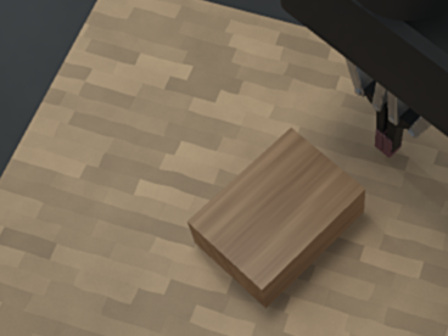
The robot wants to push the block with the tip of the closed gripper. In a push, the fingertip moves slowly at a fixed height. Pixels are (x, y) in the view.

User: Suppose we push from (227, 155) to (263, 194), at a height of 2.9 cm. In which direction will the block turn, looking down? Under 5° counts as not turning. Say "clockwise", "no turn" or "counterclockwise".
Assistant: no turn
